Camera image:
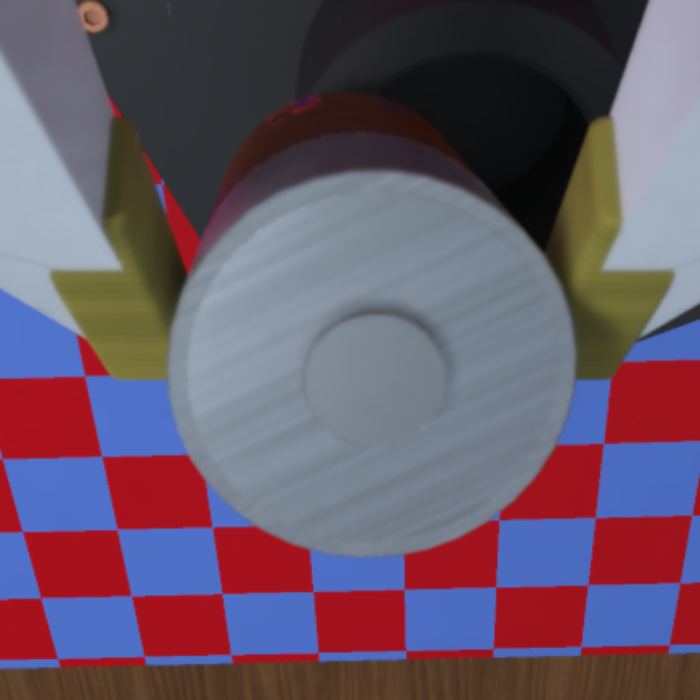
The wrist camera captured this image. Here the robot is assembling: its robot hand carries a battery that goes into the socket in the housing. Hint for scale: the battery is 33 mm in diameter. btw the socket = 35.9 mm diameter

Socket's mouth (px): (469, 181)
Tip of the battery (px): (344, 219)
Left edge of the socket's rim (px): (341, 191)
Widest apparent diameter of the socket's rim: 257 px
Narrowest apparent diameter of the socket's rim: 228 px
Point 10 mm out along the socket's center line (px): (474, 215)
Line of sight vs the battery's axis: 12.0°
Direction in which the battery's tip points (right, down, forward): [-0.05, -0.30, 0.95]
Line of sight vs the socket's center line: 27.2°
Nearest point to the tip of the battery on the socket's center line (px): (476, 224)
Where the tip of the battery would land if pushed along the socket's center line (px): (346, 176)

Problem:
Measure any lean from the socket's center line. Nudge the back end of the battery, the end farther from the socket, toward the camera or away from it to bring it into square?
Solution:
Away from it

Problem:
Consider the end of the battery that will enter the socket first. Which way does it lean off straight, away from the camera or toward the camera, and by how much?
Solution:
Away from the camera, 16.4°

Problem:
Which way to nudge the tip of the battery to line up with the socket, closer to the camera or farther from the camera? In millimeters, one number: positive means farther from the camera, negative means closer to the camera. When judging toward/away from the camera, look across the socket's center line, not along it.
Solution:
2.3

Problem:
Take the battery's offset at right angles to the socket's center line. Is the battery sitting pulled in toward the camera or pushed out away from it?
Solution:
Pulled in toward the camera, 2.3 mm.

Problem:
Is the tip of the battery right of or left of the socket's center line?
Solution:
Left

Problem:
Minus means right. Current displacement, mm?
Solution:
17.1 mm

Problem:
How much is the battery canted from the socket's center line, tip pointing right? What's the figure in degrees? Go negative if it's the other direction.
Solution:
-4.4

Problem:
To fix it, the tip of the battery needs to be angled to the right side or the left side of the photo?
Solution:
It needs to be angled to the right side.
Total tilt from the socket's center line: 17.0°
